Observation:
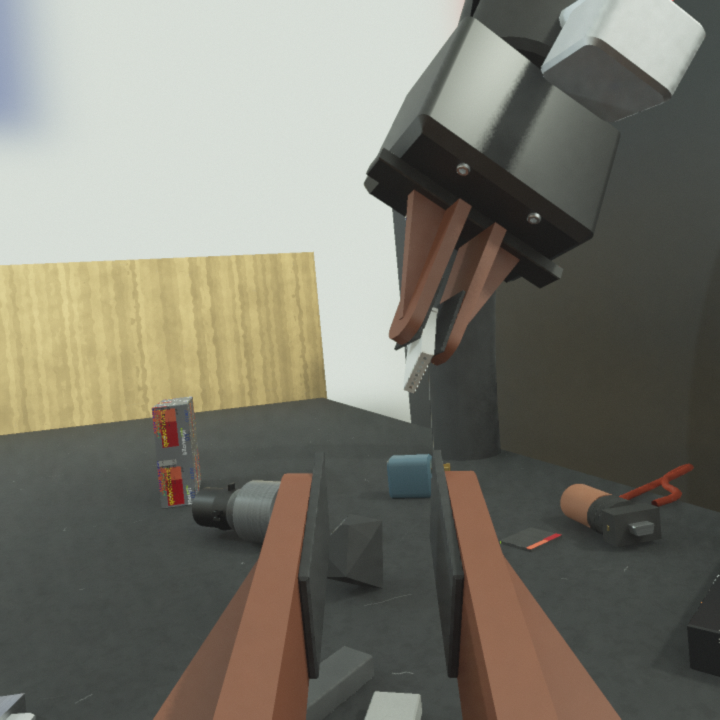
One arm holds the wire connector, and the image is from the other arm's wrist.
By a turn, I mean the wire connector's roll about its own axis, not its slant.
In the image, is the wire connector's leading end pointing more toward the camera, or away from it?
Toward

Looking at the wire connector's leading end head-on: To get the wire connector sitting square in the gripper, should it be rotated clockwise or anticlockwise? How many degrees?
15 deg clockwise
